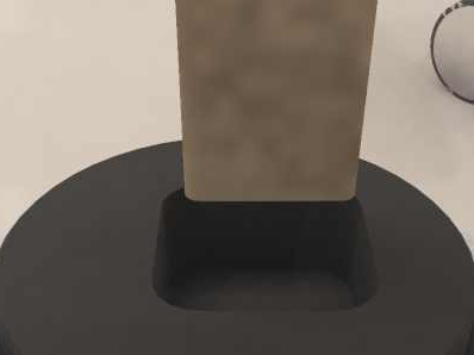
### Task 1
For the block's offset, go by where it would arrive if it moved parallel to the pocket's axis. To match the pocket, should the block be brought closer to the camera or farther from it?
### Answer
Farther
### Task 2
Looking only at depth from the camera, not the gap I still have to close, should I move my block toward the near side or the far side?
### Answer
Toward the far side.
